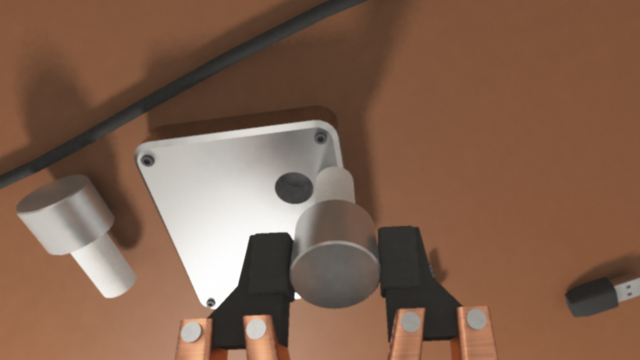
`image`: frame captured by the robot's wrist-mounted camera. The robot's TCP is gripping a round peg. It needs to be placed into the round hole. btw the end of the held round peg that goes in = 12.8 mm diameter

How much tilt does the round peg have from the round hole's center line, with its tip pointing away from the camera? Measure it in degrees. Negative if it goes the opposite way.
1
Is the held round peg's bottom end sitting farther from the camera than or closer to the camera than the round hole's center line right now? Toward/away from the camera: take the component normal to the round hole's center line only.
closer
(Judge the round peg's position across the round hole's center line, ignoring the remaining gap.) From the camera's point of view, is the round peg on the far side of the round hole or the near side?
The near side
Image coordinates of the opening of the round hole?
[294, 188]
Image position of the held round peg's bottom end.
[334, 182]
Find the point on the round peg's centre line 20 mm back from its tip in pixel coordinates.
[334, 217]
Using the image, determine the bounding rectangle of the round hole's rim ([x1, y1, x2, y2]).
[274, 172, 313, 204]
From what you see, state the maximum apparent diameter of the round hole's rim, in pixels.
39
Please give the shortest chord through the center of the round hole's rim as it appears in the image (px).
32
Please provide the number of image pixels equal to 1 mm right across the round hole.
3.0
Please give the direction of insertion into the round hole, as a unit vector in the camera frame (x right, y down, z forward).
[-0.06, -0.52, 0.85]
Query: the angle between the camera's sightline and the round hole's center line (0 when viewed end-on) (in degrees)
33
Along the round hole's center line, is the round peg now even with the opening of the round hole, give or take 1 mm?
yes
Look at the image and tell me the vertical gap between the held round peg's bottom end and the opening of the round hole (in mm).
0
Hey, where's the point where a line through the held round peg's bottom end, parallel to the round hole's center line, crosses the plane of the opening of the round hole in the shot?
[334, 182]
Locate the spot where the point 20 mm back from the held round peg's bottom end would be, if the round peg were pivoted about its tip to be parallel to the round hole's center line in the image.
[334, 218]
